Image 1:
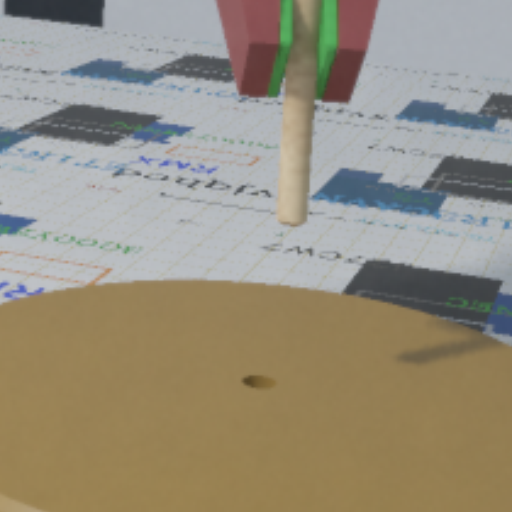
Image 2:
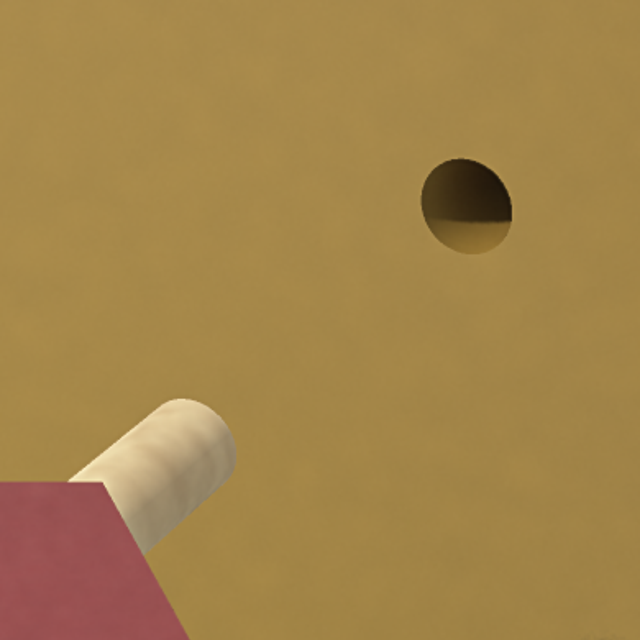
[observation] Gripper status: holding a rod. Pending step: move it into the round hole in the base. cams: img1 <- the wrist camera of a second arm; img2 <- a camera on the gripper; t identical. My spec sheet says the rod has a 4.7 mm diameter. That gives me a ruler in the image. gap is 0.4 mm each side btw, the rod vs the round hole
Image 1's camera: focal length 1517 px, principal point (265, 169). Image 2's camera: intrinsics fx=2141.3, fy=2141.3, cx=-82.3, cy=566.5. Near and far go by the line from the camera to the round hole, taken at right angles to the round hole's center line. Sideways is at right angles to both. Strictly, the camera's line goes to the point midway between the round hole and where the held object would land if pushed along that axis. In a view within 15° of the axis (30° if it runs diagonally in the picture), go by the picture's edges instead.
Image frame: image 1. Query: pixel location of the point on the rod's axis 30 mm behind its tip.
(303, 26)

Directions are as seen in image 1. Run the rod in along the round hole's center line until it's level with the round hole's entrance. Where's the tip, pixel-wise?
(276, 382)

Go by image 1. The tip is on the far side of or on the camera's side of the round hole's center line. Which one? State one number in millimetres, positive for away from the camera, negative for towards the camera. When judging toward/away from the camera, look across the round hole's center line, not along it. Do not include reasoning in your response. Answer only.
0.4

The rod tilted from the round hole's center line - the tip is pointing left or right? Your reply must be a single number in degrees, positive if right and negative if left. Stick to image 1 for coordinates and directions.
1.5

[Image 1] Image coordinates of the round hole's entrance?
(259, 382)

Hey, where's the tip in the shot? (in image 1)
(291, 224)

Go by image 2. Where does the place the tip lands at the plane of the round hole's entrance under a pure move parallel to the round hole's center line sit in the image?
(460, 253)

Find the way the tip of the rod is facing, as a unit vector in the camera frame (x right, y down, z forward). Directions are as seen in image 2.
[0.57, -0.45, 0.68]

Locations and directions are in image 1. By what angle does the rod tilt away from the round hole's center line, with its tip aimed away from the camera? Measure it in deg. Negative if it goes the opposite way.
-5.1

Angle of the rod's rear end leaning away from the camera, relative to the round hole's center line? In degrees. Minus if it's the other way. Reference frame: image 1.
5.1

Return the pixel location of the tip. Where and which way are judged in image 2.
(198, 439)

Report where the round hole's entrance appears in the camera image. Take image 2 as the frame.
(466, 207)

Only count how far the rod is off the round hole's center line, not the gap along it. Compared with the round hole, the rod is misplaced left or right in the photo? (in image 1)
Right

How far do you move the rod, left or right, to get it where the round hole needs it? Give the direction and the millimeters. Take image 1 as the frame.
2.7 mm left

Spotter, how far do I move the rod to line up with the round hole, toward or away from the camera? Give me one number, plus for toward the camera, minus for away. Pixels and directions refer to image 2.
+2.0 mm

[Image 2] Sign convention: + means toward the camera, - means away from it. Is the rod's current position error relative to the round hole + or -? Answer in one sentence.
The error is -.
